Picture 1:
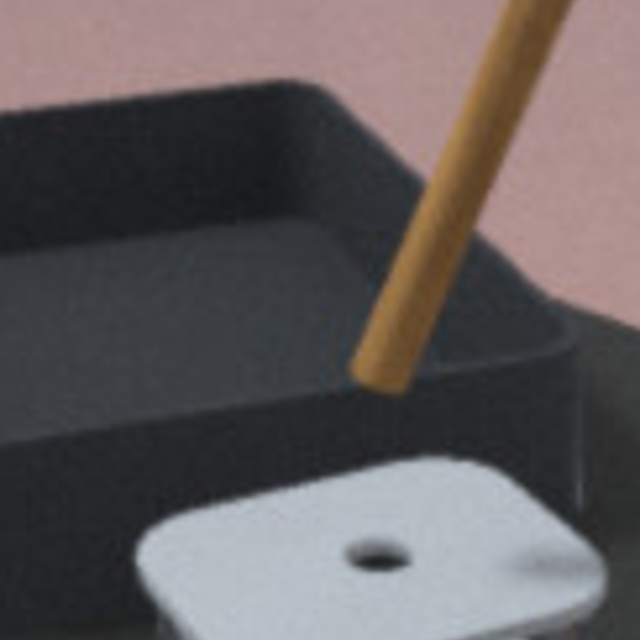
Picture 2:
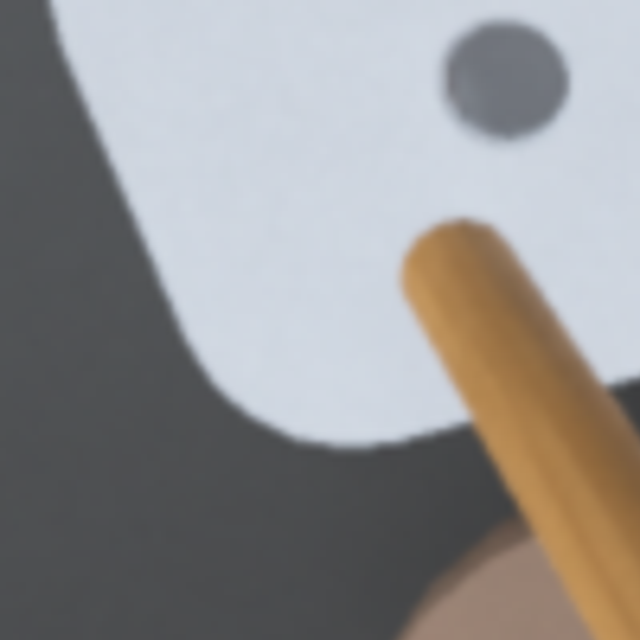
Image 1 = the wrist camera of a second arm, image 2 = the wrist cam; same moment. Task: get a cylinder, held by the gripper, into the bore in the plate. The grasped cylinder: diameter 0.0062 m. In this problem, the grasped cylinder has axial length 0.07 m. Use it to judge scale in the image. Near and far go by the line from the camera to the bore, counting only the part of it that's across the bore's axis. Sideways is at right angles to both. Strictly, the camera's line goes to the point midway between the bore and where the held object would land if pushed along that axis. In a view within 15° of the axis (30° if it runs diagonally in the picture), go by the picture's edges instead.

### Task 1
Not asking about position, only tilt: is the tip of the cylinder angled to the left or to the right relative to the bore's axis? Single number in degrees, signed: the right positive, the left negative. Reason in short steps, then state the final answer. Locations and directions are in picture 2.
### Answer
Tip at (457, 272)
20 mm back along its center line: (572, 458)
If it were straight, that would be at (399, 438)
The difference has a component of 170.1 px to the right
At about 22.32 px/mm, that's 170.1 / 22.32 = 7.6 mm
Its back end leans asin(7.6 / 20) = 22° that way, so its tip points to the left
So: -22

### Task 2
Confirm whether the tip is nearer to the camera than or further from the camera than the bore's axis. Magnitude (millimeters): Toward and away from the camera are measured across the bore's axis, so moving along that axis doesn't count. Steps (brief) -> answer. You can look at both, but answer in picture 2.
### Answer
Picture 2: tip at (457, 272), bore at (507, 83)
Picture 1: tip at (378, 377), bore at (380, 553)
Let g be the gap along the axis, d the offset away from picture 2's camera, and s the offset to the right in picture 2
s ≈ 1.0 mm
In picture 2 it looks 10.1 mm out along the axis: 0.32 g + 0.95 d - 0.01 s = 10.1
In picture 1 it looks 18.8 mm out along the axis: 0.88 g - 0.47 d - 0.11 s = 18.8
Solving: g = 23.0 mm, d = 2.9 mm
So: Further, 2.9 mm
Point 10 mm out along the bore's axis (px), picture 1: (378, 474)
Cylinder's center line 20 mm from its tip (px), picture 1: (448, 214)
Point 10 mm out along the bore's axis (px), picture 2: (487, 136)
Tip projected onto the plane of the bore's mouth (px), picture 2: (507, 132)
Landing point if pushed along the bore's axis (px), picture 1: (383, 566)
